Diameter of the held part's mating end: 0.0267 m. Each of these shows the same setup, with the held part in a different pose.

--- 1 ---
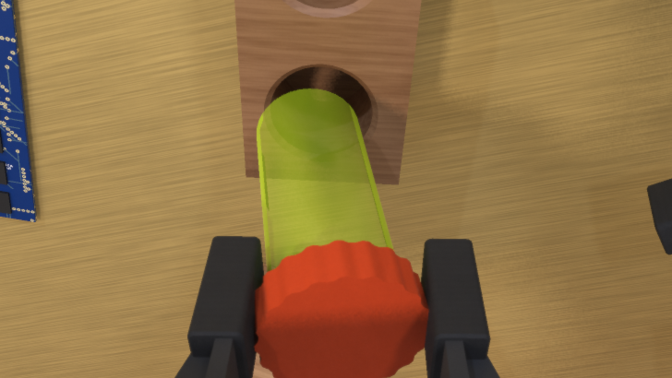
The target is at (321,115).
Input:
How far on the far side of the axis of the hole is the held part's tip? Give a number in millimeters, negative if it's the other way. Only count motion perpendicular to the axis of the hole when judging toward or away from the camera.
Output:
-1.7

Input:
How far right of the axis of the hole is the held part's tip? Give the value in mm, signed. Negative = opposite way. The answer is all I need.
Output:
-3.1

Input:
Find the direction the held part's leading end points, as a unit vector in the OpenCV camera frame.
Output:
[-0.16, -0.67, 0.73]

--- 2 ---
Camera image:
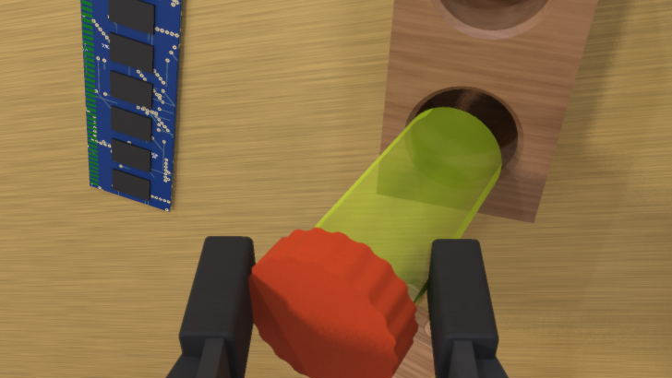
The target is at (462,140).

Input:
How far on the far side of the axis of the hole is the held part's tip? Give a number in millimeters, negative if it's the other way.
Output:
1.0

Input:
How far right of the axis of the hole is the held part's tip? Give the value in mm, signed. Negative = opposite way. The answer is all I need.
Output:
-1.8

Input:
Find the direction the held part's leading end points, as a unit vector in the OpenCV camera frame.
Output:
[0.45, -0.56, 0.70]

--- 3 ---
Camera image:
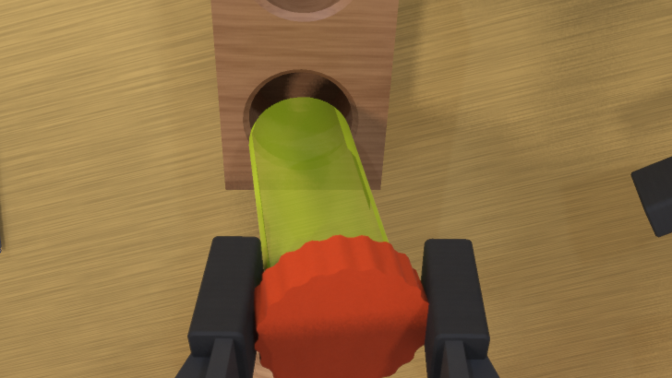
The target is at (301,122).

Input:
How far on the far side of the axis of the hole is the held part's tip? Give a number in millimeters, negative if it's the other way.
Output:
0.4

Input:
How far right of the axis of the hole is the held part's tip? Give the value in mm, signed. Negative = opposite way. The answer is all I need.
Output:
-0.4

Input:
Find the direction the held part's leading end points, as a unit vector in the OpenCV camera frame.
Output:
[-0.20, -0.62, 0.76]

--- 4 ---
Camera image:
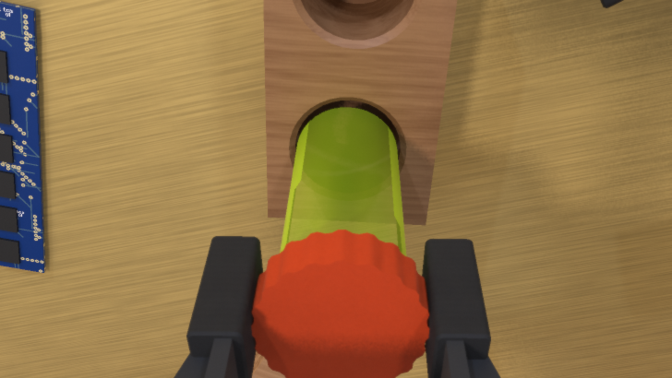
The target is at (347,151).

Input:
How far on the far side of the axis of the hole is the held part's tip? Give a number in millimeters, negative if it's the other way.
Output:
-0.1

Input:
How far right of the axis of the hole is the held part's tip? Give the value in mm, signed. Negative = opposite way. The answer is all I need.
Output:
-0.2

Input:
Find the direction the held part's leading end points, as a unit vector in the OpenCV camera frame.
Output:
[-0.01, -0.58, 0.82]

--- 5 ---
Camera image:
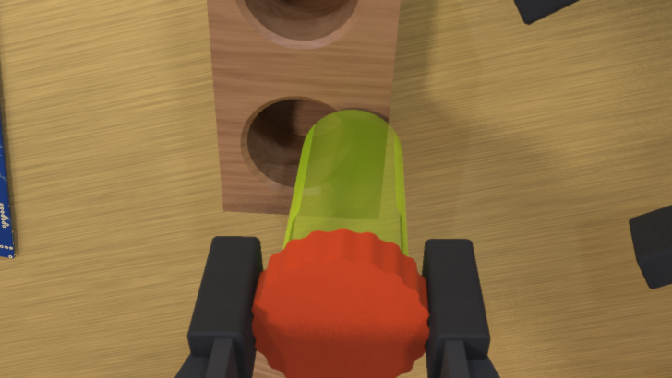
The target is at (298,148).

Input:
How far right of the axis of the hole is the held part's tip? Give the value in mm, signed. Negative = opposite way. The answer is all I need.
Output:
14.5

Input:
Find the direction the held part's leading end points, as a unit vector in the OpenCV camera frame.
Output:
[0.01, -0.56, 0.83]

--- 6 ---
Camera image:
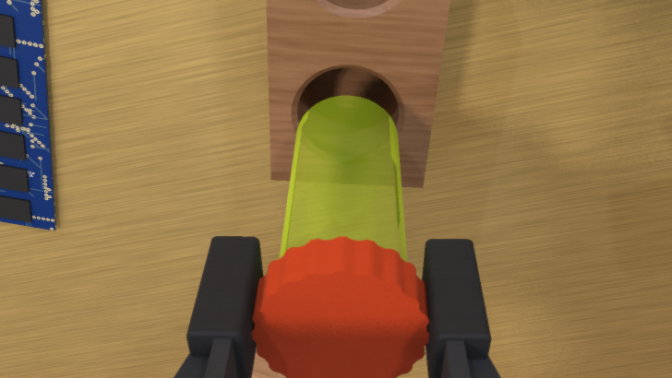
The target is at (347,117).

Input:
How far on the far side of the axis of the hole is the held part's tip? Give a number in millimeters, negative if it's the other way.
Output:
0.0

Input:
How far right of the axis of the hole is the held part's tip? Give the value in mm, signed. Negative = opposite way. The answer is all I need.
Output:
0.0

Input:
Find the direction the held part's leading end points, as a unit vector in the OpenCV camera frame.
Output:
[-0.01, -0.64, 0.77]

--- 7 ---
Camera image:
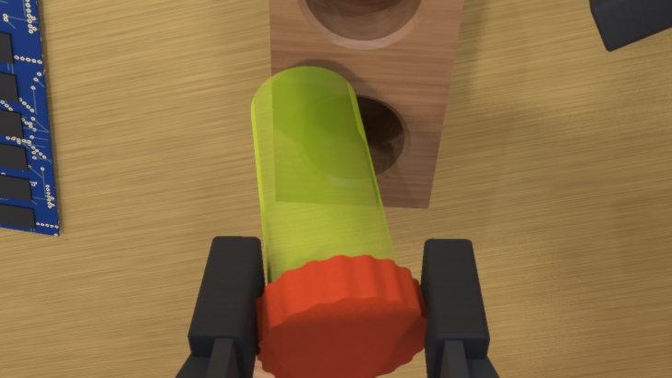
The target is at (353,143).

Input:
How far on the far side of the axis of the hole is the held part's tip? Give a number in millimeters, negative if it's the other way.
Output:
-14.1

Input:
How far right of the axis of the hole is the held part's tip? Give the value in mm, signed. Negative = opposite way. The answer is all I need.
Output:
-13.4

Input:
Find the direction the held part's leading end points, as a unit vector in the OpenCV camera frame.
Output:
[-0.17, -0.77, 0.62]
